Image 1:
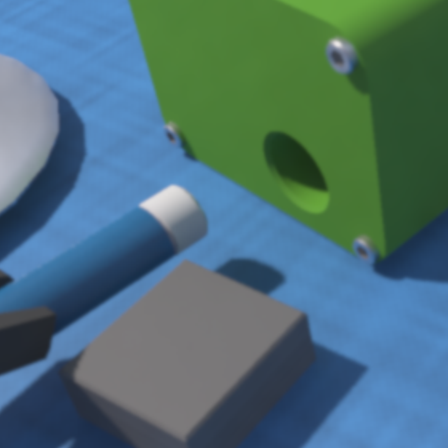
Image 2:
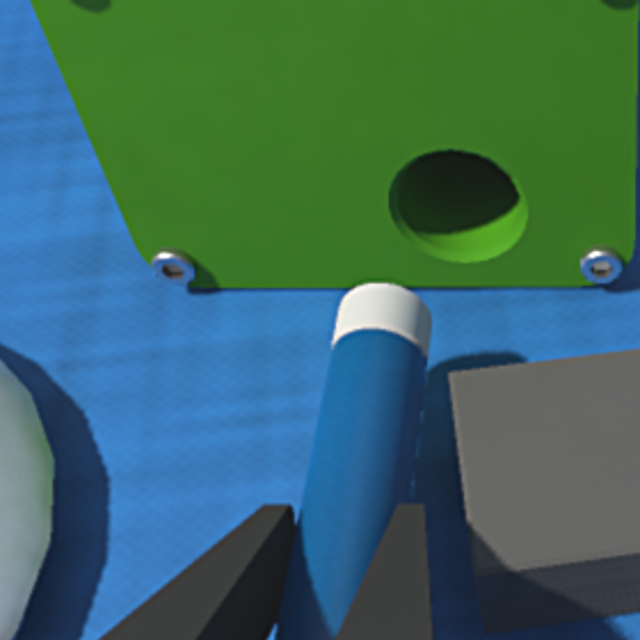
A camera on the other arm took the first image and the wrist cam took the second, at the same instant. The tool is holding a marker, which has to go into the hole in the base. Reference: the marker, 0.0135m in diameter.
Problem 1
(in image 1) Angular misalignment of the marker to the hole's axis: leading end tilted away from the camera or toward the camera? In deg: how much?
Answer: 0°

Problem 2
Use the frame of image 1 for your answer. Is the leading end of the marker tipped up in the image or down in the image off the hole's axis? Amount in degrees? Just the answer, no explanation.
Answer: 0°

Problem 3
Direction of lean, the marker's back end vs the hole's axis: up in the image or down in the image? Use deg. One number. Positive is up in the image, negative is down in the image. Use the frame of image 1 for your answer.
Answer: 0

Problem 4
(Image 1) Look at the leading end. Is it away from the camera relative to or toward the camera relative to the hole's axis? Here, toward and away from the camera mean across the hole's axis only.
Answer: away
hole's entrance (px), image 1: (295, 172)
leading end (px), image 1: (191, 209)
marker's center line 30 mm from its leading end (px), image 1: (75, 283)
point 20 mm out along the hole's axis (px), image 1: (228, 217)
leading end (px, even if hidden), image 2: (386, 313)
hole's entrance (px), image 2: (458, 208)
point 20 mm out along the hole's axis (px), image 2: (448, 295)
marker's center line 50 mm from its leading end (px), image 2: (339, 600)
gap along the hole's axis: 23 mm
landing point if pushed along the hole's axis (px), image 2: (402, 209)
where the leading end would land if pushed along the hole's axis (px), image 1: (270, 159)
